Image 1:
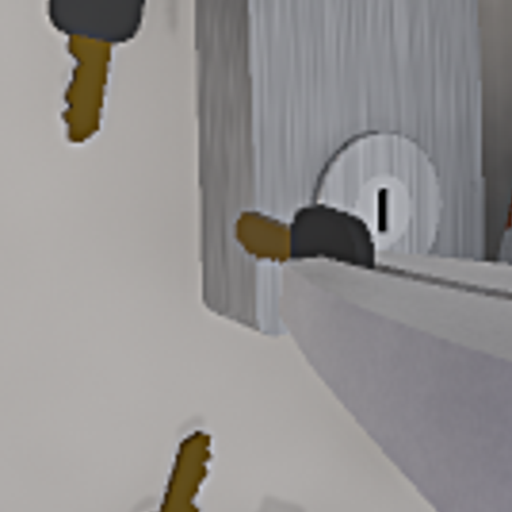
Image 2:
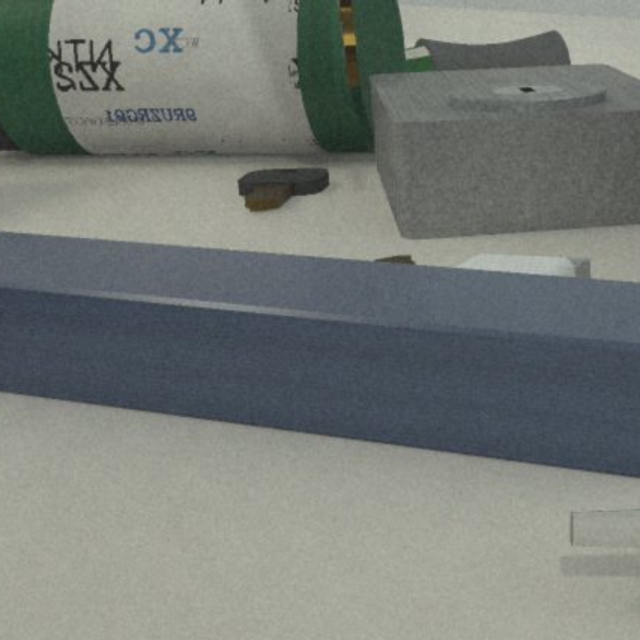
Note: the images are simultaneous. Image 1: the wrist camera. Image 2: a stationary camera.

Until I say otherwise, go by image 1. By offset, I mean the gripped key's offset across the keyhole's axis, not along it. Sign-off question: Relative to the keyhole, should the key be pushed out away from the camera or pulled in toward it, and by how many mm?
Out away from the camera, 32.3 mm
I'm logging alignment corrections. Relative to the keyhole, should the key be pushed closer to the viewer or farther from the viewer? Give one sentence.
It should be pushed farther from the viewer.
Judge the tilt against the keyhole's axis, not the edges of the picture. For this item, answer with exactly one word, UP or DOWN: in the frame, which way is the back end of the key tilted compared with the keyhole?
DOWN
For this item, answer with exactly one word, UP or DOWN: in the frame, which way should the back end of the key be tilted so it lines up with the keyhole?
UP
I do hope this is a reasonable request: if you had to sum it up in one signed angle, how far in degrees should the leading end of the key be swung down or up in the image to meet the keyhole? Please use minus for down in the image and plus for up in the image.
-5°
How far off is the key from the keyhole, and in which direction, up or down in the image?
8.8 mm down
